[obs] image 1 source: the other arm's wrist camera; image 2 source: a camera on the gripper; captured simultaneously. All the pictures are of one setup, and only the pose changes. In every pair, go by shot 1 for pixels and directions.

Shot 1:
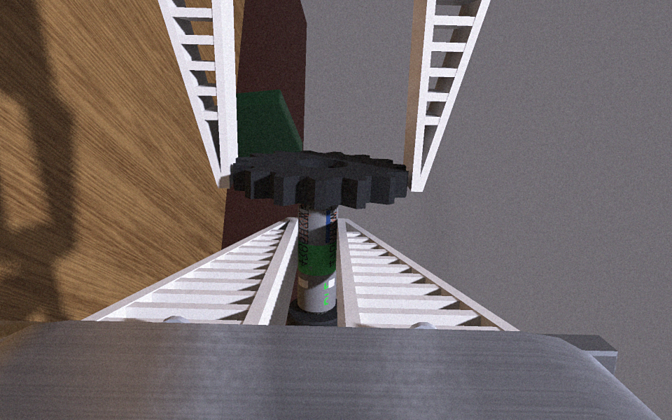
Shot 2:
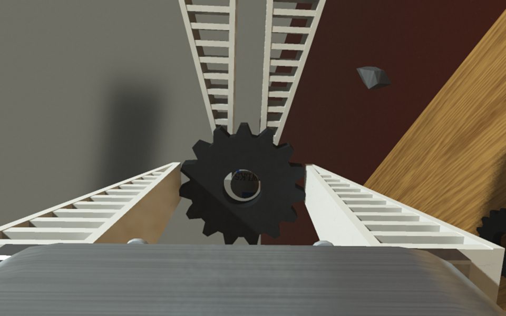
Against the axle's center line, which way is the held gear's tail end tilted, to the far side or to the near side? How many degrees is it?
Far side, 2.9 deg

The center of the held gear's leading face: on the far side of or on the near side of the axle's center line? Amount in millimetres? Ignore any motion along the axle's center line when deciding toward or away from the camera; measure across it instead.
Near side, 2.7 mm

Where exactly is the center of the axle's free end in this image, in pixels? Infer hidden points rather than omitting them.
(318, 199)

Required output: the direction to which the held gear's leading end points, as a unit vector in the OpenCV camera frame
[-0.05, 0.96, 0.26]

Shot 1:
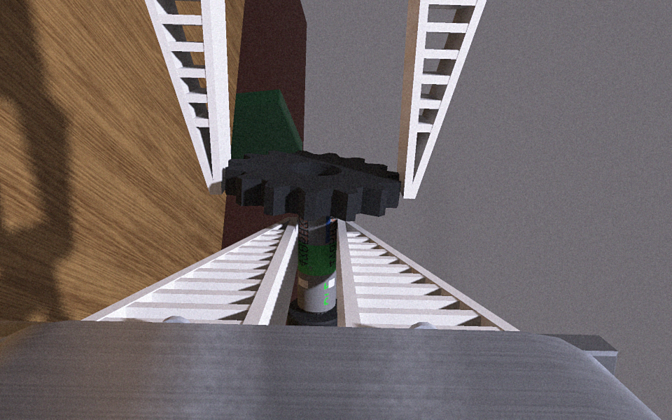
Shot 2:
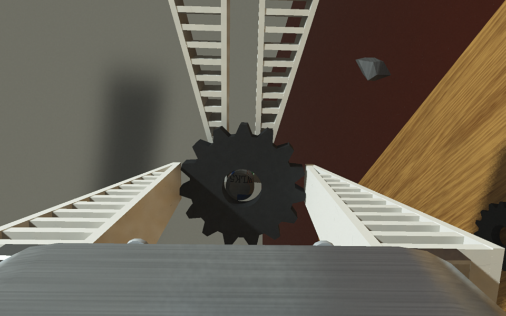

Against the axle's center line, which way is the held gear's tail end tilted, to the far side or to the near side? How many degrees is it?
Near side, 0.3 deg

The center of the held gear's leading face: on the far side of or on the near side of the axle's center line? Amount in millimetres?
Near side, 3.4 mm

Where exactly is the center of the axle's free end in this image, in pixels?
(318, 199)

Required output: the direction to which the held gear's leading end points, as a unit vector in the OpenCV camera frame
[-0.08, 0.95, 0.31]

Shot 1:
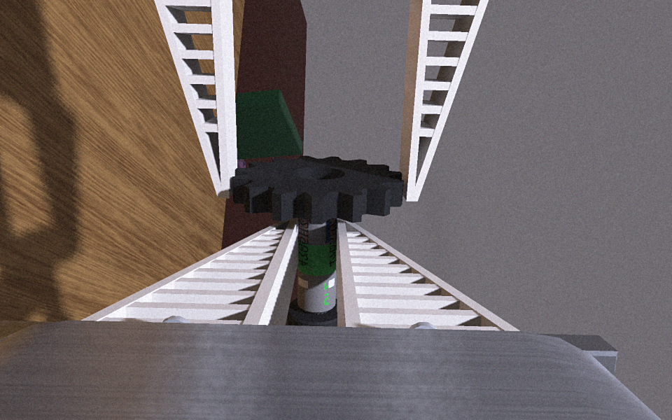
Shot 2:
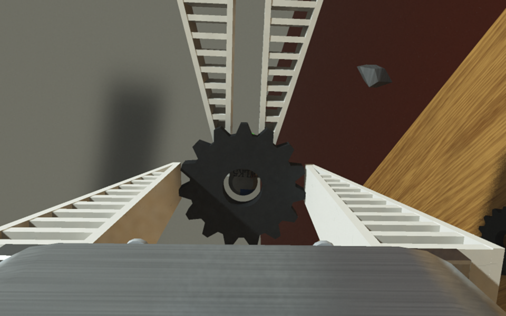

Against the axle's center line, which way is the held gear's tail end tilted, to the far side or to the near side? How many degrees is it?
0.0 deg

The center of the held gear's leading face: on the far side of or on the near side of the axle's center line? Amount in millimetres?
0.0 mm

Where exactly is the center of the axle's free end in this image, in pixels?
(318, 199)

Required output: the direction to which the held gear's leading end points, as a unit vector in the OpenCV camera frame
[-0.03, 0.95, 0.31]

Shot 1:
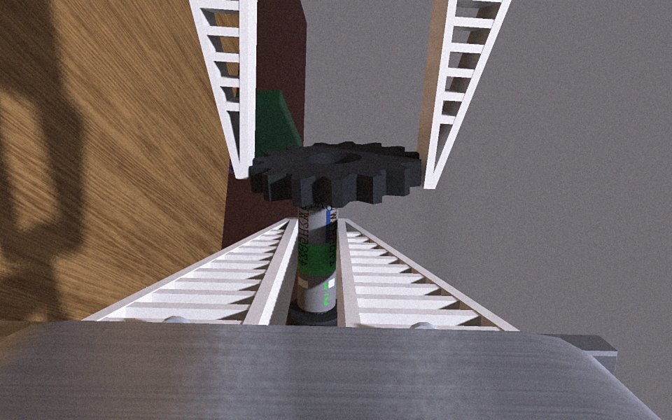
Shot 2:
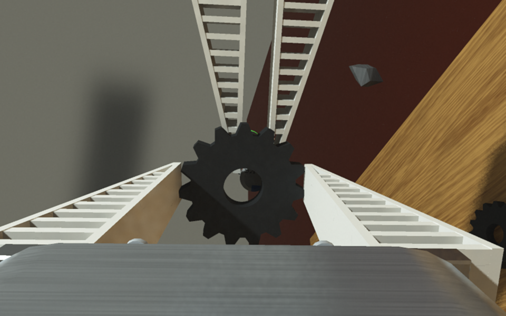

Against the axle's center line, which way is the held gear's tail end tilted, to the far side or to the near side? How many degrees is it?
Near side, 0.7 deg

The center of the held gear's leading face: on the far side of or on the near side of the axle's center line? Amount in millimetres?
Far side, 0.5 mm

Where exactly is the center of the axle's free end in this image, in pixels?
(318, 199)

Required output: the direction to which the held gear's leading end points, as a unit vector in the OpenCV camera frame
[0.04, 0.95, 0.32]

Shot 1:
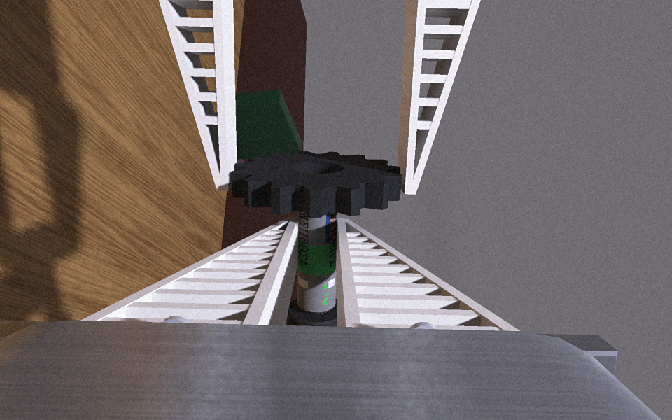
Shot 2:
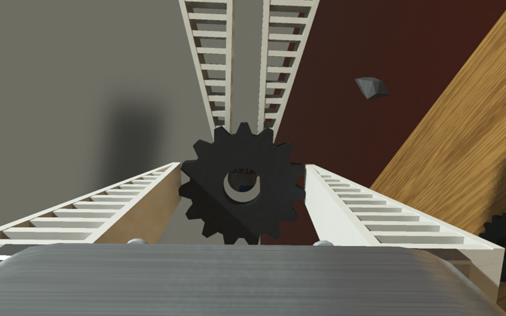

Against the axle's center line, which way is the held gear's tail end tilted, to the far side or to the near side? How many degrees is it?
Near side, 0.1 deg

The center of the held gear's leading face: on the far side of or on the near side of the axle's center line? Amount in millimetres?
Far side, 1.6 mm

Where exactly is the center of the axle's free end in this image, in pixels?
(318, 199)

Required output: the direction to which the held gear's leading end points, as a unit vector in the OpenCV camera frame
[-0.03, 0.95, 0.31]

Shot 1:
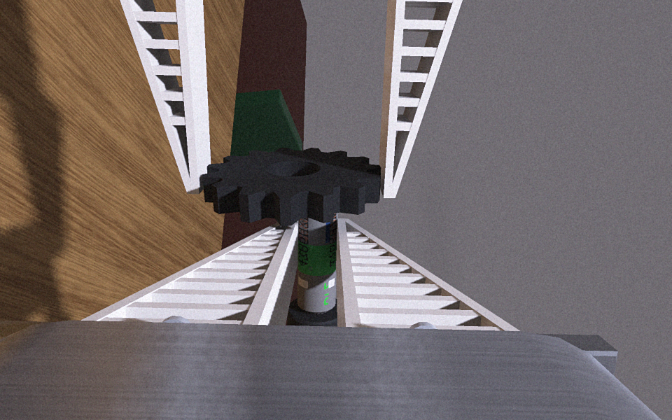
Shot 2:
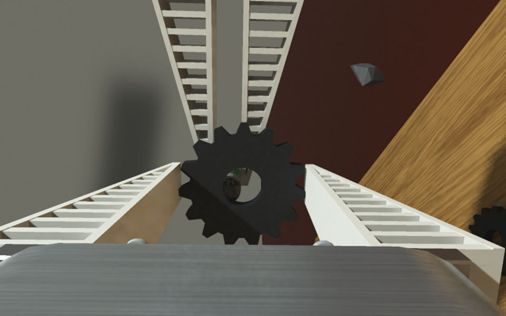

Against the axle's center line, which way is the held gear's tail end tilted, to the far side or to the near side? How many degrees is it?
Near side, 2.9 deg

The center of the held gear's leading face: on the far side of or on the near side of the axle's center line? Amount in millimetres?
Near side, 4.6 mm

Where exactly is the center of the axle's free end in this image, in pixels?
(318, 199)

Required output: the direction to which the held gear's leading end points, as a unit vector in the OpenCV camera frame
[-0.01, 0.93, 0.36]
